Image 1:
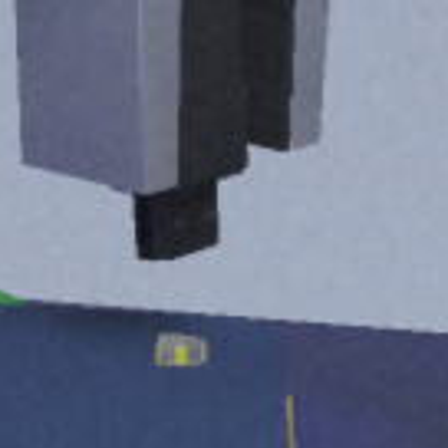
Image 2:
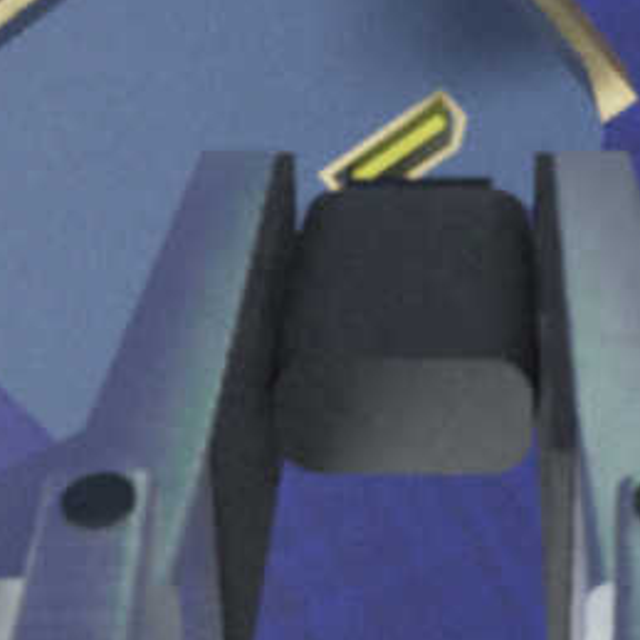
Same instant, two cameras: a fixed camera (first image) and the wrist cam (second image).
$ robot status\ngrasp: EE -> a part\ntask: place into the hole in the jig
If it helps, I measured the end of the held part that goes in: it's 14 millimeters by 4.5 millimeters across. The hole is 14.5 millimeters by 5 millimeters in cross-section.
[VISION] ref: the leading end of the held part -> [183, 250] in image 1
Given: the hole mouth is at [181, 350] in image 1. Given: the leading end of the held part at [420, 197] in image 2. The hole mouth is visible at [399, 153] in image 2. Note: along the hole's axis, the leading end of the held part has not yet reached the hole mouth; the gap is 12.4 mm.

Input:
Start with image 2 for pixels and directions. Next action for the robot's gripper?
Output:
Tilt the part's back end 3.1 degrees right and 4.4 degrees away from the camera, pivoting on its leading end. Roll it 36.7 degrees counterclockwise, as seen from its back end. Move the part 0.002 m left and 0.002 m away from the camera. Then slide it straight in.
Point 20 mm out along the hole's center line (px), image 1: [186, 194]
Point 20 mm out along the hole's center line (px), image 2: [401, 253]
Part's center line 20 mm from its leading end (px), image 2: [412, 295]
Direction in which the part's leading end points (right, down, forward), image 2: [0.02, -0.27, 0.96]
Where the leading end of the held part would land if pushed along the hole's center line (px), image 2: [417, 139]
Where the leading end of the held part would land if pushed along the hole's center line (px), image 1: [180, 345]
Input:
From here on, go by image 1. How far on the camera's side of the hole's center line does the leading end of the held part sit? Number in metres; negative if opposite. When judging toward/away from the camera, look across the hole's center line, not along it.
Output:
-0.003
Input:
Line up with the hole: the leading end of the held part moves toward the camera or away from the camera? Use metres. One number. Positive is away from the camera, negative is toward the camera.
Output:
-0.003
